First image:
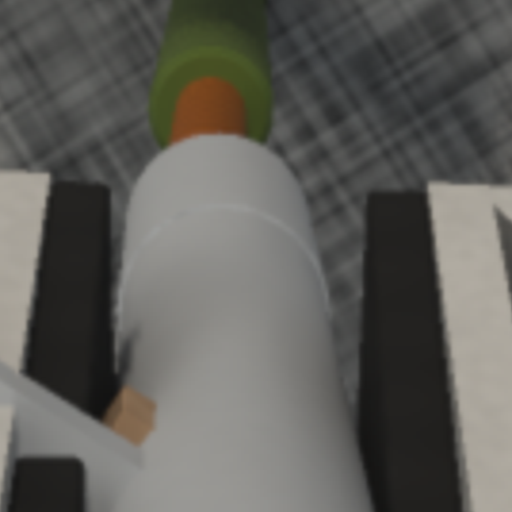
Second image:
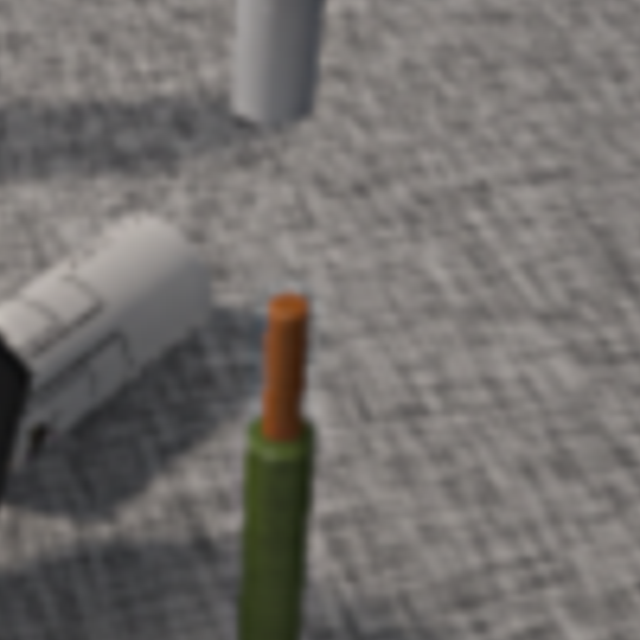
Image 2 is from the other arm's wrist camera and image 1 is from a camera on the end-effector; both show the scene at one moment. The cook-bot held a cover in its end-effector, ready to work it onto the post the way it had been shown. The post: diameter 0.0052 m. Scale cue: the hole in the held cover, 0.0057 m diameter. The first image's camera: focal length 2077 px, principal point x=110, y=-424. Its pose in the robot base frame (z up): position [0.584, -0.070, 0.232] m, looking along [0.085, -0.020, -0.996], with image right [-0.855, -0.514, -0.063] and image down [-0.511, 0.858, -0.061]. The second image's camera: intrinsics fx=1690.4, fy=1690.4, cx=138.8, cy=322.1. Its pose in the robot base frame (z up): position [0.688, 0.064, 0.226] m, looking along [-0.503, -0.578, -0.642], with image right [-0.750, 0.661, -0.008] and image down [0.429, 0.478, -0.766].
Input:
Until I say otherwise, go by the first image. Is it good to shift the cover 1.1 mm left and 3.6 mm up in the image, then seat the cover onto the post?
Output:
Not yet. That move goes the wrong way. Shift the cover 1.1 mm left and 3.6 mm down in the image. Then guide it straight on.
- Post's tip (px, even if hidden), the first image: x=205, y=177
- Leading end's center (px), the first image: x=217, y=226
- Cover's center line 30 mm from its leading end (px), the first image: x=232, y=442
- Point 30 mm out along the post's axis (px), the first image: x=195, y=314
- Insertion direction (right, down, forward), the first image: [0.06, 0.06, 1.00]
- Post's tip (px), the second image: x=290, y=303
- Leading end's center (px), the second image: x=273, y=105
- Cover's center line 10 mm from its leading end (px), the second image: x=279, y=25
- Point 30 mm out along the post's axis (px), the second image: x=303, y=91
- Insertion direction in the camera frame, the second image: [0.01, 0.77, 0.64]
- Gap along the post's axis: 26.9 mm
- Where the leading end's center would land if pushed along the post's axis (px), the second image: x=264, y=292
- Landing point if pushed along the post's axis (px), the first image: x=222, y=120
